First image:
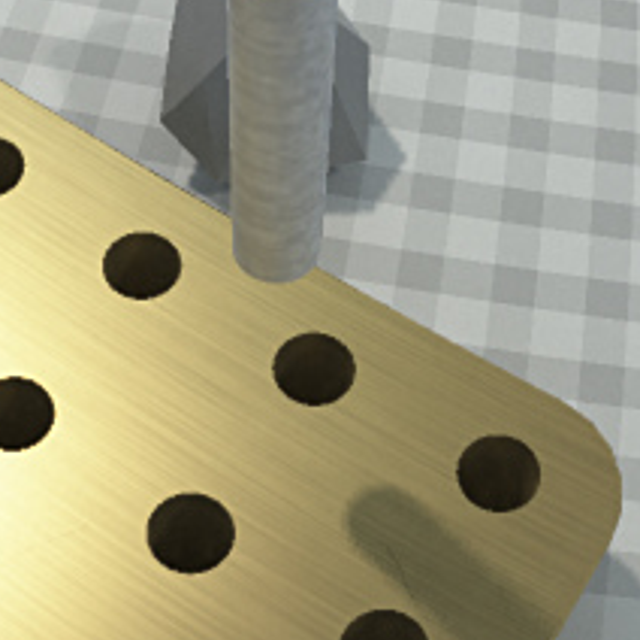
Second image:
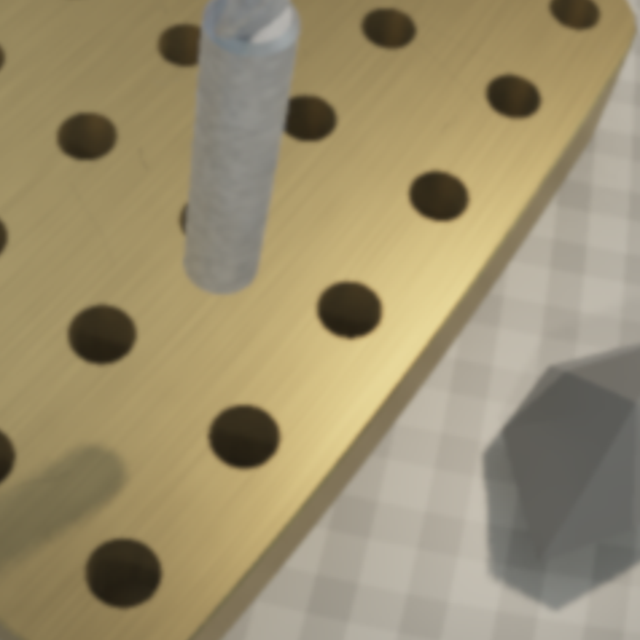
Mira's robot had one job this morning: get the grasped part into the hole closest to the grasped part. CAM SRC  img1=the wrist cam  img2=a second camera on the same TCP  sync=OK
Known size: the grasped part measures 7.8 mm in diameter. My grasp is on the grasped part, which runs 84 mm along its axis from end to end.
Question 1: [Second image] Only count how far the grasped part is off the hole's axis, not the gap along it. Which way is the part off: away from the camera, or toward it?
away
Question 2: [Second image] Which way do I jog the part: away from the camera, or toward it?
toward
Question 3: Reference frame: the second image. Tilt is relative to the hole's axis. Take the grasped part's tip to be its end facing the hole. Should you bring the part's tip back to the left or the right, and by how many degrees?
The right, 1.7°
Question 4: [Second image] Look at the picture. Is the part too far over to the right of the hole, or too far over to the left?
left
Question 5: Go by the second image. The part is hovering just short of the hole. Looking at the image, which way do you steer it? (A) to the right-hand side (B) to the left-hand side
A
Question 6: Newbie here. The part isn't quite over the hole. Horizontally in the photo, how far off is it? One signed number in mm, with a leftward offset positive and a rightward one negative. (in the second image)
+4.7 mm
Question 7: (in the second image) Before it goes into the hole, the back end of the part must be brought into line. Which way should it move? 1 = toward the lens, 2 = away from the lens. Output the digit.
1
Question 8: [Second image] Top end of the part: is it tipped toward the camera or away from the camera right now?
away
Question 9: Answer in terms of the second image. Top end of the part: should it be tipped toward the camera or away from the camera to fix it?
toward
